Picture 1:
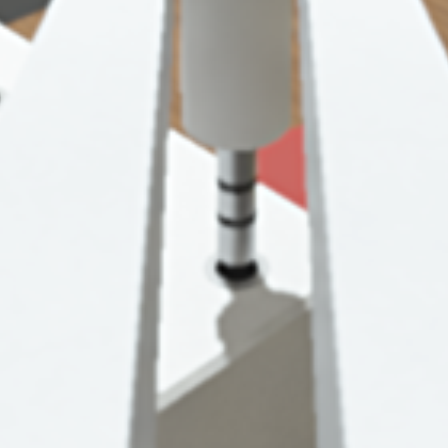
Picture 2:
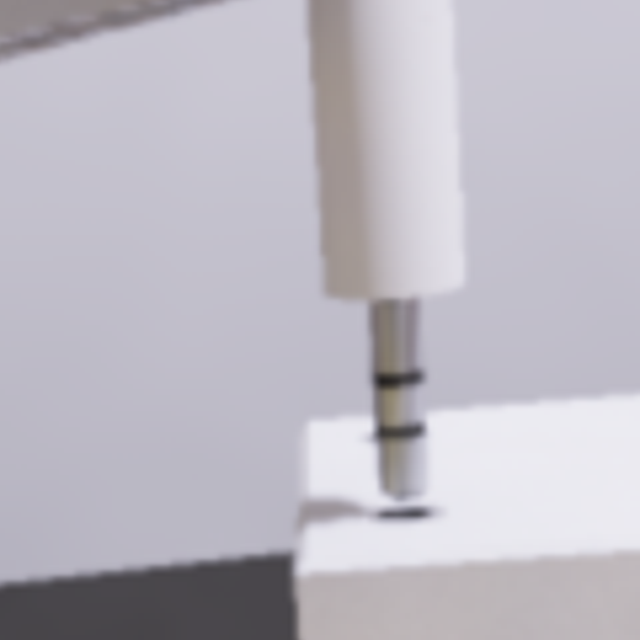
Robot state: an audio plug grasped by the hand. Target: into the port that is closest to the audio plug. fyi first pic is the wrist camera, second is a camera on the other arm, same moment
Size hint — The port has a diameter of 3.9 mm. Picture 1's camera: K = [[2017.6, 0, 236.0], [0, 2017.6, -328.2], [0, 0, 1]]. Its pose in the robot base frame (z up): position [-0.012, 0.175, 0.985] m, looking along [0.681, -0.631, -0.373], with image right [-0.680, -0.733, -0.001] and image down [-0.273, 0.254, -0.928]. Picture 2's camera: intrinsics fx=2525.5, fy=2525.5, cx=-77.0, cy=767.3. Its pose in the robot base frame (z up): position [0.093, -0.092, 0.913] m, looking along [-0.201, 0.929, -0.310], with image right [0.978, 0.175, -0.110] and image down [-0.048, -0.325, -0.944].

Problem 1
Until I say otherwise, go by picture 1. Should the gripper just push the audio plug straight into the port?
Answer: Yes. It's lined up and straight, so slide it straight in.
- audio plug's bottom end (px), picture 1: (236, 256)
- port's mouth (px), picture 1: (236, 268)
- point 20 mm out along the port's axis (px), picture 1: (236, 70)
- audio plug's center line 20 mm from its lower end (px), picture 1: (236, 57)
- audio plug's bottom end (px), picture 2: (404, 496)
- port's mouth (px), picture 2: (405, 514)
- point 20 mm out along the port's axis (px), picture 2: (389, 215)
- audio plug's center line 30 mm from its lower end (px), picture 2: (380, 37)
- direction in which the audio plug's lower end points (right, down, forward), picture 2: [0.11, 0.94, 0.31]
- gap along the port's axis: 1.3 mm
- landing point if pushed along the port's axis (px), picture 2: (405, 514)
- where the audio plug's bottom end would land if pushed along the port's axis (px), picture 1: (236, 268)
